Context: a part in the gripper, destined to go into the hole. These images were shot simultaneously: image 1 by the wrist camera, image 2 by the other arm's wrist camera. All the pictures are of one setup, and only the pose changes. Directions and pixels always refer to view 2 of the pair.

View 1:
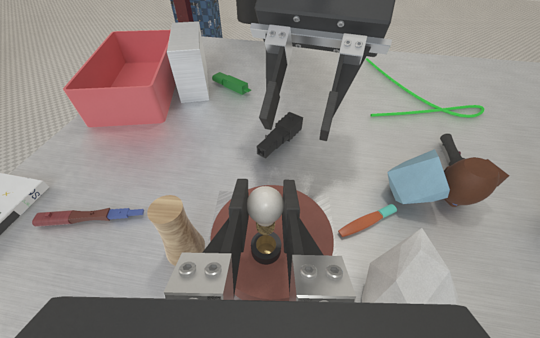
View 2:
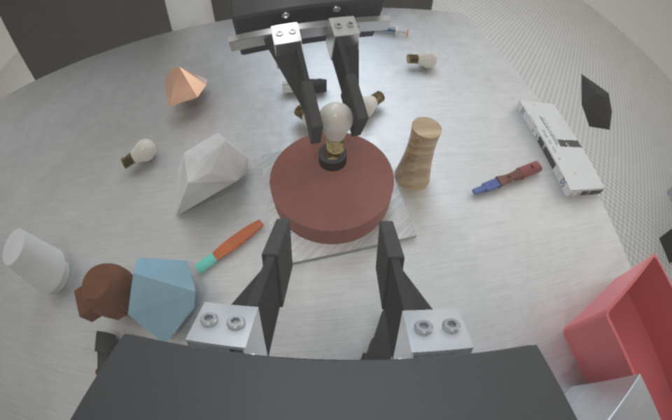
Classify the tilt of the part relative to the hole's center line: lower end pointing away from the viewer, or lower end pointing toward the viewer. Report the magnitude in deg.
1° toward
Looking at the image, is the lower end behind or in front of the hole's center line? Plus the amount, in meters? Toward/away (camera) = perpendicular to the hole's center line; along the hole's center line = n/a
0.0059 m in front
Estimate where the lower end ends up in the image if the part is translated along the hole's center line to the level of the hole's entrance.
(335, 159)
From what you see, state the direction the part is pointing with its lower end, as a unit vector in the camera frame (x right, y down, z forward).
[-0.01, 0.56, 0.83]

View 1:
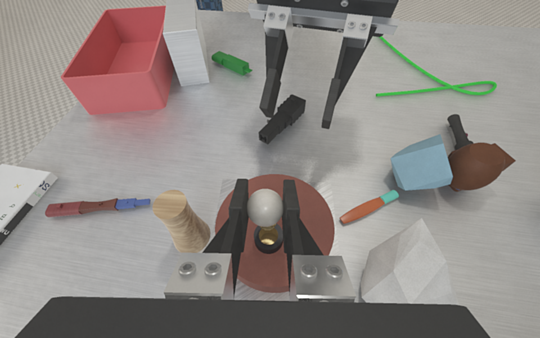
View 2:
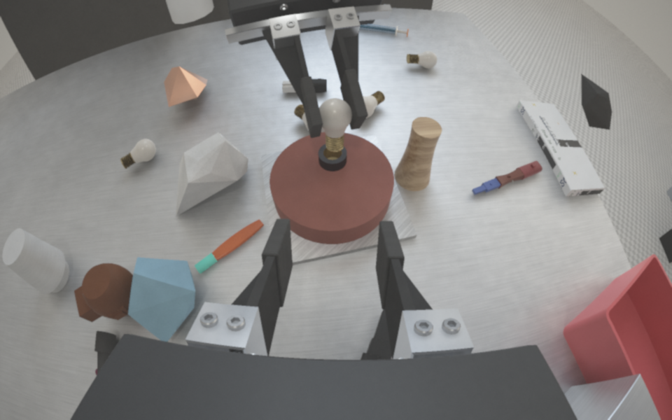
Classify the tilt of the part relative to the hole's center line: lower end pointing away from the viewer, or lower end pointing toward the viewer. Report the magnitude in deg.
7° toward
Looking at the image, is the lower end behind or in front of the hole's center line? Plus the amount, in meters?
0.0043 m in front
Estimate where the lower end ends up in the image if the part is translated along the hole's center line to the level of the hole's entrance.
(334, 157)
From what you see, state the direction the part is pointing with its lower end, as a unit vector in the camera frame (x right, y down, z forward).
[0.00, 0.63, 0.78]

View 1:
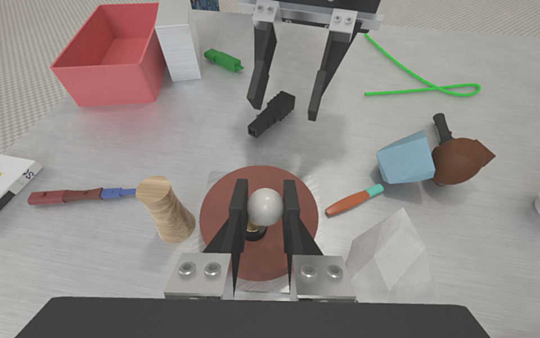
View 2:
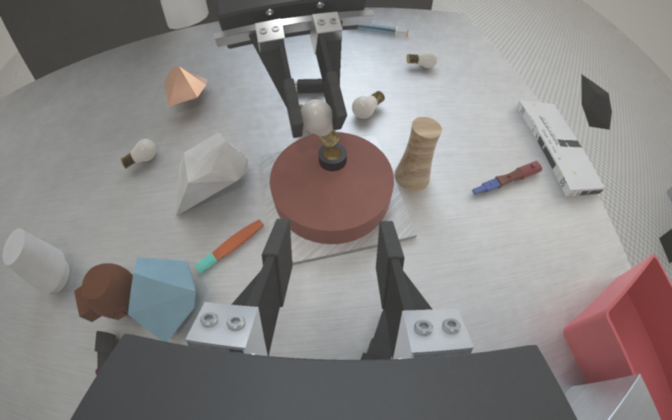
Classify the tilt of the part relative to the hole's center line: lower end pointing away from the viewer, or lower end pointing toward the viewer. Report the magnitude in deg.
2° away
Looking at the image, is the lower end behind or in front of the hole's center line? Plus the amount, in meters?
0.0039 m behind
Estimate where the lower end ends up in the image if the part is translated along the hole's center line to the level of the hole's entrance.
(331, 148)
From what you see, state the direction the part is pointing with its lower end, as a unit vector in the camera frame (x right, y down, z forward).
[0.36, 0.47, 0.81]

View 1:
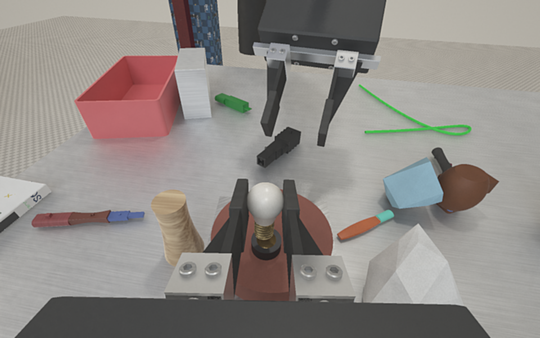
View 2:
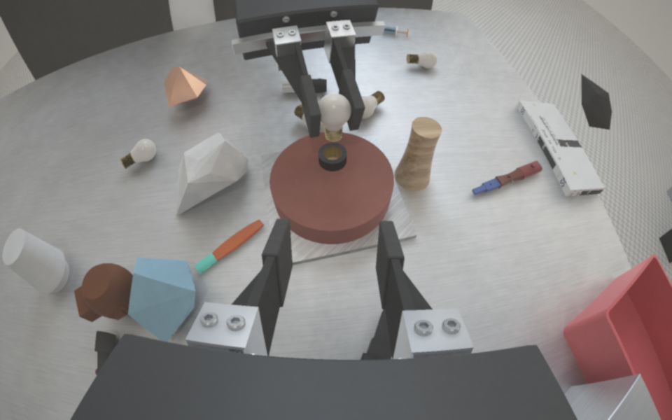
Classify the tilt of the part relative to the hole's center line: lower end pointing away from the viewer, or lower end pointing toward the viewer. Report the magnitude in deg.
7° away
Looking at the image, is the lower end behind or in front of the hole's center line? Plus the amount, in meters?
0.0042 m behind
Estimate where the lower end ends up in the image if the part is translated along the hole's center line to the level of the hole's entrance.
(333, 148)
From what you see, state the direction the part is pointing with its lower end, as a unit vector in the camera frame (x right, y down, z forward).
[-0.03, 0.43, 0.90]

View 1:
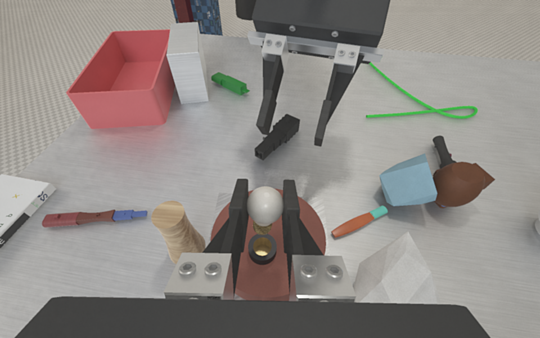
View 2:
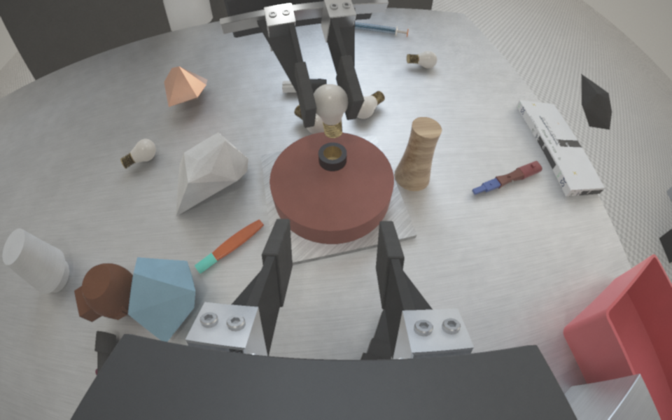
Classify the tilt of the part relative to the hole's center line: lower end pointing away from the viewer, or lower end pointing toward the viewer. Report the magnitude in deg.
1° away
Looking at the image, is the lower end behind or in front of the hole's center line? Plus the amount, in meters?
0.0029 m in front
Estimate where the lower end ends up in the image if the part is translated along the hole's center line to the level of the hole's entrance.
(333, 155)
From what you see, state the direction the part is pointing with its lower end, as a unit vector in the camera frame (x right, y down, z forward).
[0.07, 0.52, 0.85]
